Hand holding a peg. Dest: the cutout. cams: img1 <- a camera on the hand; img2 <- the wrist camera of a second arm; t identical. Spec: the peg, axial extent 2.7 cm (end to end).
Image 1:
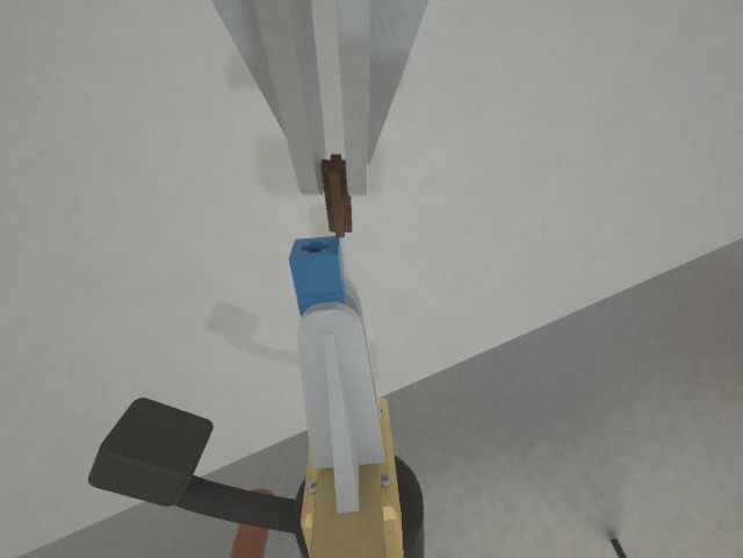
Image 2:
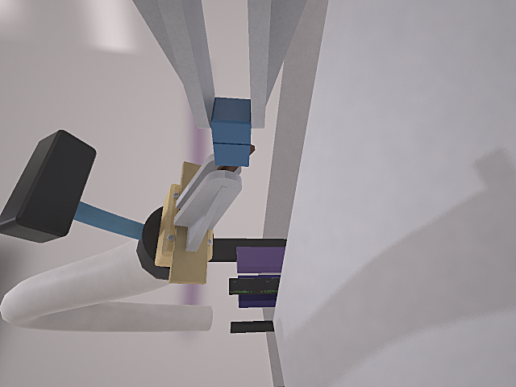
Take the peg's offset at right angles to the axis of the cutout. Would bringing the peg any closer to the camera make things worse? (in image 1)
No

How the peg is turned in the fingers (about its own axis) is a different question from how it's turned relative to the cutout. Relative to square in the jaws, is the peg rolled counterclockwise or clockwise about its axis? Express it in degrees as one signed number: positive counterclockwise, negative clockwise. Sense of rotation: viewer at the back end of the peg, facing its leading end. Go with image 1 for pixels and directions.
0.1

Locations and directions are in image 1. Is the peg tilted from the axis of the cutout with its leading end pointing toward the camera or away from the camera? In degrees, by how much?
29.8 degrees away

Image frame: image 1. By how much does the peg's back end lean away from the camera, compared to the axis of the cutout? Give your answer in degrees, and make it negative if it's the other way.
-29.8
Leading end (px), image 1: [340, 229]
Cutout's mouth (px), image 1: [315, 246]
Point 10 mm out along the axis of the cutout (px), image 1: [310, 215]
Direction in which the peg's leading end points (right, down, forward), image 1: [-0.02, 0.51, 0.86]
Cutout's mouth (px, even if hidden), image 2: [233, 153]
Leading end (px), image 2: [248, 145]
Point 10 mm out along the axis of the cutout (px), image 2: [233, 168]
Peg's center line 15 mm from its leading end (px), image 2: [233, 161]
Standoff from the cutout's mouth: 2 mm
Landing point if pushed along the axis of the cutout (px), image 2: [249, 142]
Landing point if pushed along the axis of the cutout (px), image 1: [341, 235]
